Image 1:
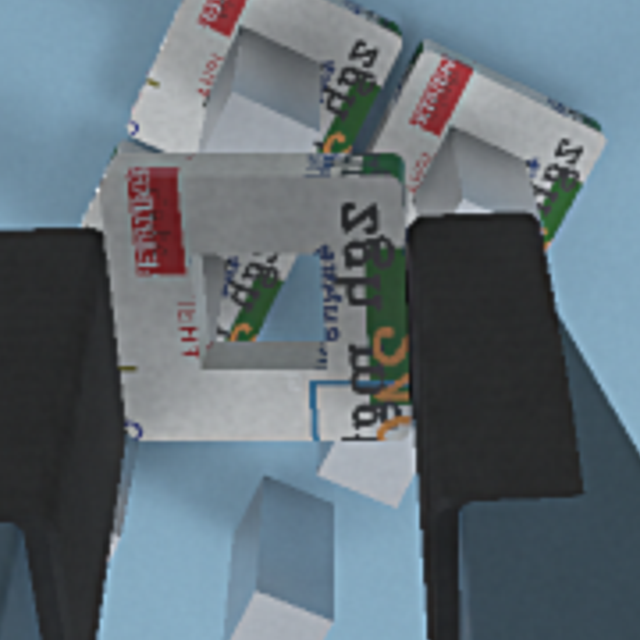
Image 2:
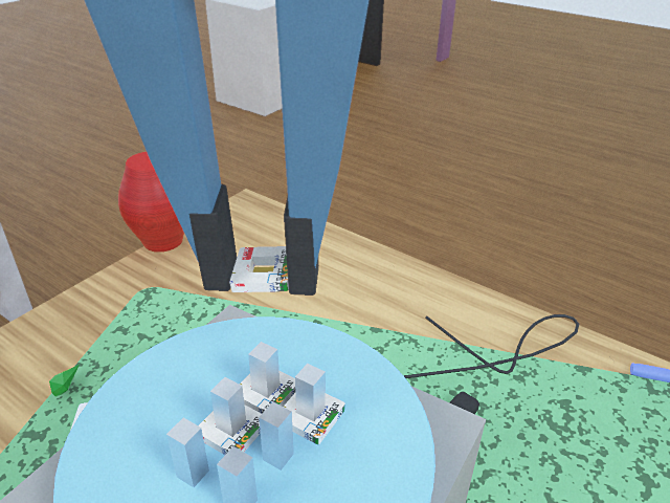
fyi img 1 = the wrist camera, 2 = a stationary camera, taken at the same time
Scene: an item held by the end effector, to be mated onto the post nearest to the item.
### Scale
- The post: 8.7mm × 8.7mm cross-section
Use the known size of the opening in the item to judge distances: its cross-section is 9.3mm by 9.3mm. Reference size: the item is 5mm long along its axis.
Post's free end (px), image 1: (256, 153)
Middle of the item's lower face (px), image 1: (266, 285)
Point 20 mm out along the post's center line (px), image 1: (247, 230)
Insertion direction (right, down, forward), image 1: [-0.07, -0.45, 0.89]
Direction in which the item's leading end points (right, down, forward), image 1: [0.01, -0.50, 0.86]
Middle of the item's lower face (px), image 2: (264, 273)
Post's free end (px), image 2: (263, 351)
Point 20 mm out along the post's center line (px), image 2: (260, 315)
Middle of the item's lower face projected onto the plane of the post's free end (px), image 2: (269, 347)
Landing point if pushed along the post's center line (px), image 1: (280, 124)
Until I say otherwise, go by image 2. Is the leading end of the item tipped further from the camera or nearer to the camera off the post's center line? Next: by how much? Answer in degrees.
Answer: Further, 2°
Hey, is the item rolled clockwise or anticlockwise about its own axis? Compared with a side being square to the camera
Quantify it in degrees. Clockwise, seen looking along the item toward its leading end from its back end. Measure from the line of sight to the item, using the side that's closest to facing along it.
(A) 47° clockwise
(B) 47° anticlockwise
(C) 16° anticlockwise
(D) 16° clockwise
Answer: D
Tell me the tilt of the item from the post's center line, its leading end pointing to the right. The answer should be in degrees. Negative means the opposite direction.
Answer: +6
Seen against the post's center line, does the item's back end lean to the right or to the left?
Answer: Left
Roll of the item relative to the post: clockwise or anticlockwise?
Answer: Anticlockwise
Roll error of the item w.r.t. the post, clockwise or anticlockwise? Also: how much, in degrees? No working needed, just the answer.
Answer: Anticlockwise, 28°
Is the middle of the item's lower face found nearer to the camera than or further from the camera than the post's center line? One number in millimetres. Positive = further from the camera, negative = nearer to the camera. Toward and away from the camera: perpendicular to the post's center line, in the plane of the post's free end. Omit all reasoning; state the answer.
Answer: +2
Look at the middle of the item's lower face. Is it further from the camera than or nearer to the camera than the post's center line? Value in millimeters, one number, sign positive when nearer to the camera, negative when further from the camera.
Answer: -2
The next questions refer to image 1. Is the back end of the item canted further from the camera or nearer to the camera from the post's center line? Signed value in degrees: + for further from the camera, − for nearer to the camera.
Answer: +4
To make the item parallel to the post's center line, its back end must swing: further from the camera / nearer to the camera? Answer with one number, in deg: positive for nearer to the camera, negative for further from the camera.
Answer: +4
